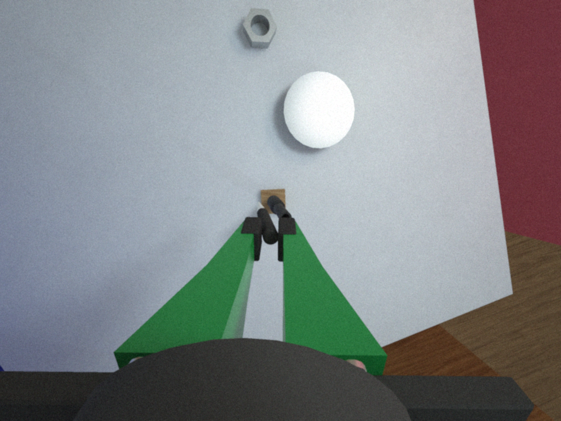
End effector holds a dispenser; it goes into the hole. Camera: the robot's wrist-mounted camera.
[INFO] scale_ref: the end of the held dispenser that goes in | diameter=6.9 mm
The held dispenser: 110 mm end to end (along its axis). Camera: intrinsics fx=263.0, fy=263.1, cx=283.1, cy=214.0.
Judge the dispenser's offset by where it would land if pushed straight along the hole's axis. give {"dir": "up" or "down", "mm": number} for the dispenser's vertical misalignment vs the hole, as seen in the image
{"dir": "up", "mm": 15}
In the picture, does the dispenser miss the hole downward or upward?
It misses upward in the picture.
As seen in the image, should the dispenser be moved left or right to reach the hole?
Right
